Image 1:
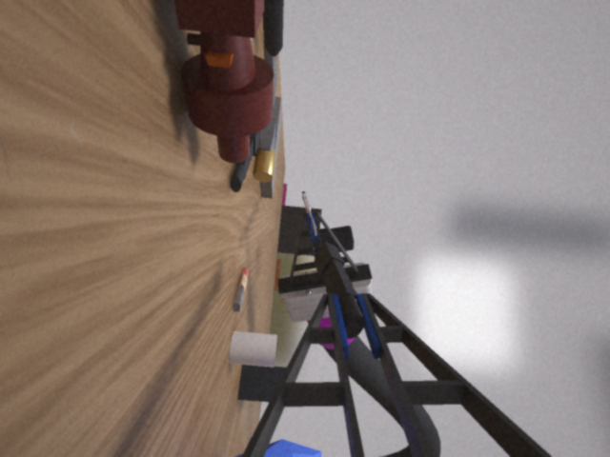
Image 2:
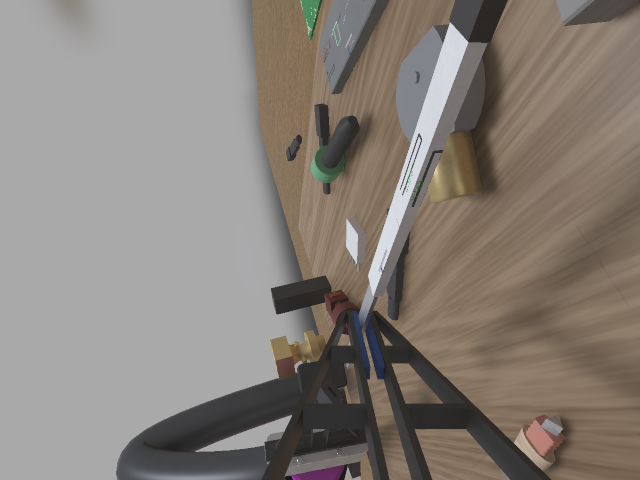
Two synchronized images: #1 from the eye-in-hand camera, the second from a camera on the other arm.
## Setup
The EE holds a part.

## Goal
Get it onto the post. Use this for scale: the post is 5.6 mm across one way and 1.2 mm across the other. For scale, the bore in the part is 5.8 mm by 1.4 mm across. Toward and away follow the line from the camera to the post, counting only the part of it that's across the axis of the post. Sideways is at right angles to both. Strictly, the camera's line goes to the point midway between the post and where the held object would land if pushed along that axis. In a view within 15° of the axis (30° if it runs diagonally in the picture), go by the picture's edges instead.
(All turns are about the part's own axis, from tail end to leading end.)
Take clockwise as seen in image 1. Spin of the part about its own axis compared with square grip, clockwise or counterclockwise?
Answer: clockwise

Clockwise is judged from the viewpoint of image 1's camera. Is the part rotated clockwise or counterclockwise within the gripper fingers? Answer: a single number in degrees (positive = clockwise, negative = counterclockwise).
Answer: 29.2

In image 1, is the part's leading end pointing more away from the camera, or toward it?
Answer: away
